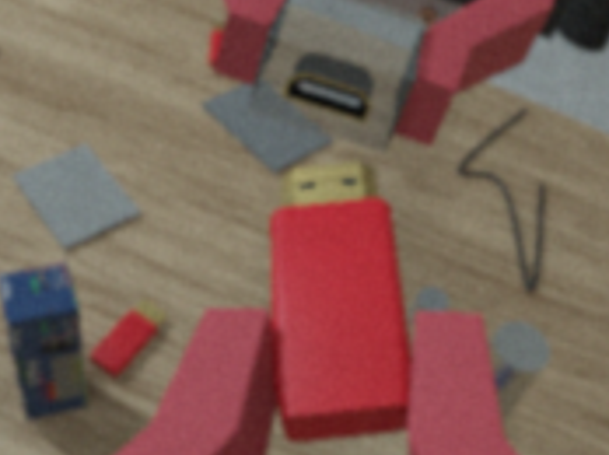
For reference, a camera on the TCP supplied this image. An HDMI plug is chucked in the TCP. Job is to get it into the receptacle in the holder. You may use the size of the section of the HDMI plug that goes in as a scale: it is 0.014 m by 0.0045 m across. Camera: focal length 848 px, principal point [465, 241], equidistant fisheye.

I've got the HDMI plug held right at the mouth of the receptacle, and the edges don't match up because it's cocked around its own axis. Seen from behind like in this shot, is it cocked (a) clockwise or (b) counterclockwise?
b

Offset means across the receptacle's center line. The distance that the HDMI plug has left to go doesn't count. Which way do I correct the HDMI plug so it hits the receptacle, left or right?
left

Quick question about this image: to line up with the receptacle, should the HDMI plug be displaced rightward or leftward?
It should be displaced leftward.

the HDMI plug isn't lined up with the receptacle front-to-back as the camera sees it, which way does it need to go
back, away from the camera

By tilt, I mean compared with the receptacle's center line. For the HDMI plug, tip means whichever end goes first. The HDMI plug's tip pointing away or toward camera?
toward

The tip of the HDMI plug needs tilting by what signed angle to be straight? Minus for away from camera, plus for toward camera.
-3.7°

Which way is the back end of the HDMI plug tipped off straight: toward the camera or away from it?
The back end is tipped away from the camera.

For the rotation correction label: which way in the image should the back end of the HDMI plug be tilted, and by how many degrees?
Left, 12.5°

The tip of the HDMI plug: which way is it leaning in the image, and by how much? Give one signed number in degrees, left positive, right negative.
12.5°

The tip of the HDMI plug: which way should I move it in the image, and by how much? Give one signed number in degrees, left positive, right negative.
-12.5°
